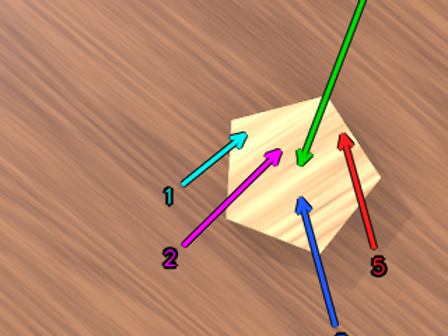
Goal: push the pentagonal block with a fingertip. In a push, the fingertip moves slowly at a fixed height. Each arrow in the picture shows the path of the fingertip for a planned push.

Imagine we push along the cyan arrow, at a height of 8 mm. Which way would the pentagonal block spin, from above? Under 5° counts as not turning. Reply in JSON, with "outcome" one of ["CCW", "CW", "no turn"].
{"outcome": "CW"}
